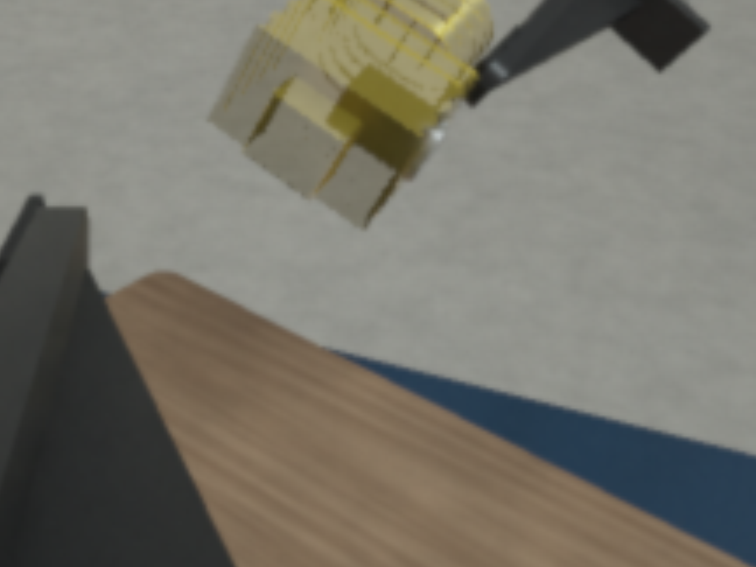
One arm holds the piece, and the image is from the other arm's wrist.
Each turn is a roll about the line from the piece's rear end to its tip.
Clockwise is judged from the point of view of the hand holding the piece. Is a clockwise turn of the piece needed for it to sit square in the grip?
No
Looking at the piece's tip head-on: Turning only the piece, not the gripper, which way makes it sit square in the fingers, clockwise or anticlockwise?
Clockwise
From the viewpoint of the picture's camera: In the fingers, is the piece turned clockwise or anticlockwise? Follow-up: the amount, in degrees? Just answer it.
11° anticlockwise
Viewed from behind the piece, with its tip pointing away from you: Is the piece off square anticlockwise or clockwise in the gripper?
Clockwise
